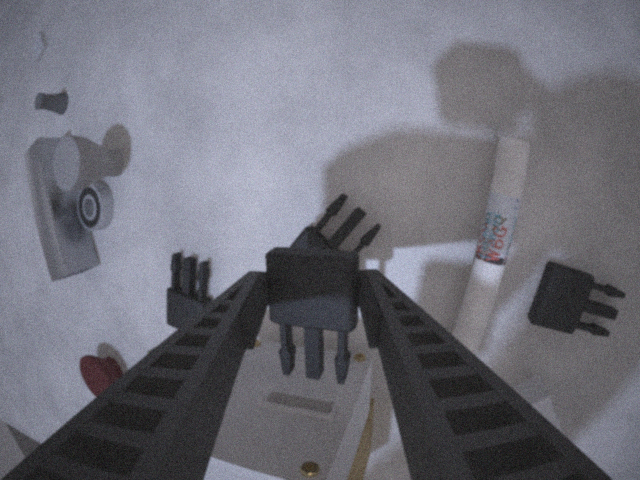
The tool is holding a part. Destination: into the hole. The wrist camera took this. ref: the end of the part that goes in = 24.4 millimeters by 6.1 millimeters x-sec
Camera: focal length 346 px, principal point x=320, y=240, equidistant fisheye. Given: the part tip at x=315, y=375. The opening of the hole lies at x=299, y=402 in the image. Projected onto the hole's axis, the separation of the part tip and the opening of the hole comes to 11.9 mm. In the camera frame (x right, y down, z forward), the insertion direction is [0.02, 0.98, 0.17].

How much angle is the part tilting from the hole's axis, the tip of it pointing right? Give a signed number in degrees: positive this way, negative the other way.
0

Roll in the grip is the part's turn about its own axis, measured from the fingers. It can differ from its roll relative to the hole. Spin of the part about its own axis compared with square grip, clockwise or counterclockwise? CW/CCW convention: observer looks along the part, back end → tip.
clockwise

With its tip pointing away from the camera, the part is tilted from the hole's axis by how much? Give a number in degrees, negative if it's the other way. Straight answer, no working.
4

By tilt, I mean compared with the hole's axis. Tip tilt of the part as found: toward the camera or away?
As found, the tip is tilted 4° away from the camera.
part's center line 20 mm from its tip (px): x=313, y=325
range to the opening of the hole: 13.1 cm
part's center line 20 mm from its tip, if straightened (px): x=313, y=323
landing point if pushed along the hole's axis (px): x=316, y=401
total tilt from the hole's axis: 4°
